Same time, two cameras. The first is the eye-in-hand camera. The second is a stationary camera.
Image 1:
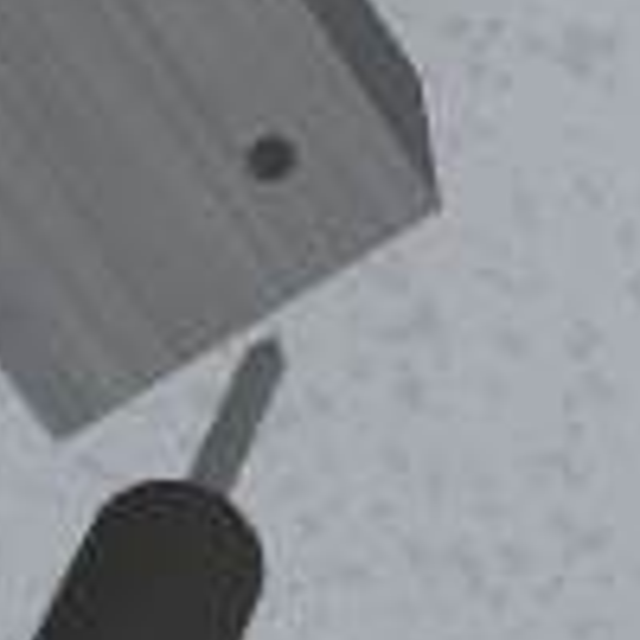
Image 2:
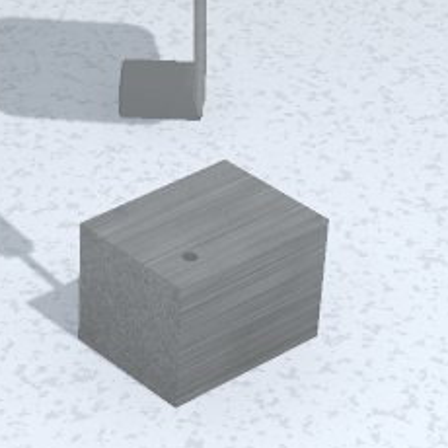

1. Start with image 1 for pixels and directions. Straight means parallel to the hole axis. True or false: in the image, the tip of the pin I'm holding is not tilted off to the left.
True

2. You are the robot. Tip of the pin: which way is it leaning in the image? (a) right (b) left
a
